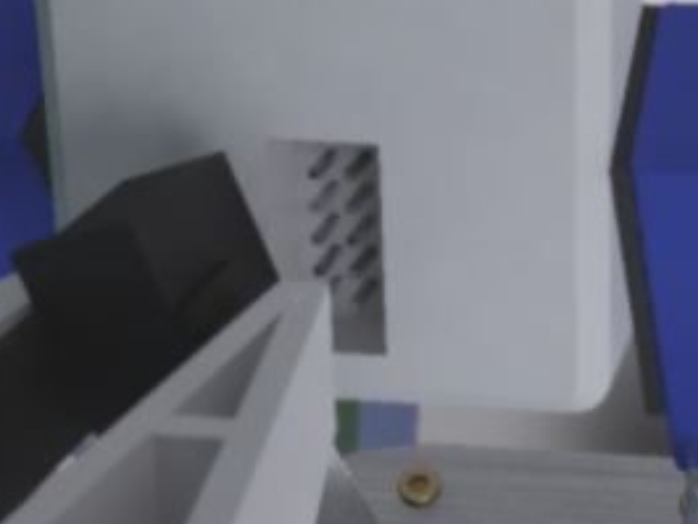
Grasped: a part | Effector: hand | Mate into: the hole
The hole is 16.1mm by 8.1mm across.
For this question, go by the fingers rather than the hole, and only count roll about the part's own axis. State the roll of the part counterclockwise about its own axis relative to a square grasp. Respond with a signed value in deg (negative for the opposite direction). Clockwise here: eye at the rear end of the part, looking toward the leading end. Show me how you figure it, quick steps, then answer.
Across its leading end, its midline runs from (175,163) to (264,363)
Square in the fingers, that would run from (213,159) to (227,367)
So it's rolled about 20° counterclockwise
Final answer: 20

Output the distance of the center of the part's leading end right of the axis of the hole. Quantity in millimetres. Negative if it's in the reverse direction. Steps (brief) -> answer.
Leading end at (220,264), hole at (326,248)
Gap along the axis ≈ 3.7 mm
Pushed straight in, it lands at (241,244)
Its miss has a component of 85.0 px left
Scale that way ≈ 13.97 px/mm
Offset = 85.0 / 13.97 = 6.1 mm
Final answer: -6.1

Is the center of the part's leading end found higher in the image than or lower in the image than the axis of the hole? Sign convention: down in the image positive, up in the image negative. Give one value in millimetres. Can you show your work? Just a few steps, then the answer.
Leading end at (220,264), hole at (326,248)
Gap along the axis ≈ 3.7 mm
Pushed straight in, it lands at (241,244)
Its miss has a component of 3.2 px up in the image
Scale that way ≈ 13.24 px/mm
Offset = 3.2 / 13.24 = 0.2 mm
Final answer: -0.2

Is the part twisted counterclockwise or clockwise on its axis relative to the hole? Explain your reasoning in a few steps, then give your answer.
Across its leading end, its midline runs from (175,163) to (264,363)
Matched to the hole, that would run from (213,159) to (227,367)
So it's rolled about 20° counterclockwise
Final answer: counterclockwise

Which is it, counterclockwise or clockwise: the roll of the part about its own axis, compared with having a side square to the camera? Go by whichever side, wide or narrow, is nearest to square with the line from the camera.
clockwise
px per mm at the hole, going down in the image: 13.2
